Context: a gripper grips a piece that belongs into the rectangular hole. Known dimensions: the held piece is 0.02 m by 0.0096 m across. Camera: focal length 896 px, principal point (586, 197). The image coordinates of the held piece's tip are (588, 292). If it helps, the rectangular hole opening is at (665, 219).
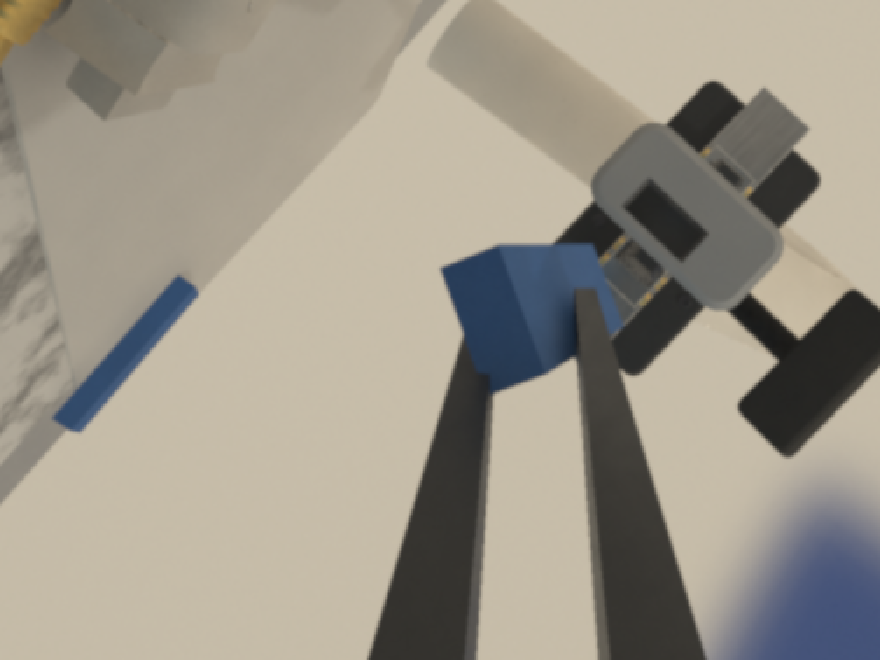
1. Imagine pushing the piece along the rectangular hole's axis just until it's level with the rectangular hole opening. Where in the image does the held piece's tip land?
(592, 290)
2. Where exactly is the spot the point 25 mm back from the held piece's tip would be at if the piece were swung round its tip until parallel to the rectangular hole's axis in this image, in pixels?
(581, 298)
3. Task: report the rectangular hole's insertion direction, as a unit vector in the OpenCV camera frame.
[0.07, 0.05, 1.00]
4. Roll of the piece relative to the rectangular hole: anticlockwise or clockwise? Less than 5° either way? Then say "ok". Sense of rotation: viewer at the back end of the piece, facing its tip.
Clockwise
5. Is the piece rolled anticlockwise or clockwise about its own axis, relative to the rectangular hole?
Clockwise
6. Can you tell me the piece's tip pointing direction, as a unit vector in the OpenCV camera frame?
[0.19, 0.05, 0.98]
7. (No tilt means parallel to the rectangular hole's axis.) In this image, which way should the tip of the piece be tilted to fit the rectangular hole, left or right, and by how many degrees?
Left, 7 degrees
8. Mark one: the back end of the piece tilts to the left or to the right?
left
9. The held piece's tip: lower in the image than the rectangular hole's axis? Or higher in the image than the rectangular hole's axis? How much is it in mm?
17.1 mm lower
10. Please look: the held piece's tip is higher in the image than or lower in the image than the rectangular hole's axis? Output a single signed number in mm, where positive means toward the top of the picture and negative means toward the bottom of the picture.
-17.1
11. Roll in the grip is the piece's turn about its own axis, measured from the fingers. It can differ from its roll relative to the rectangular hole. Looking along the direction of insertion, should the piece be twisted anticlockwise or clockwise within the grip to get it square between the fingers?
clockwise
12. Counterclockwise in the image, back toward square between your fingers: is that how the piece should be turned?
No
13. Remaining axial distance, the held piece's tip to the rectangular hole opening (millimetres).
Can't tell exactly when looking along the axis: probably 0 to 22 mm. A side view would help.
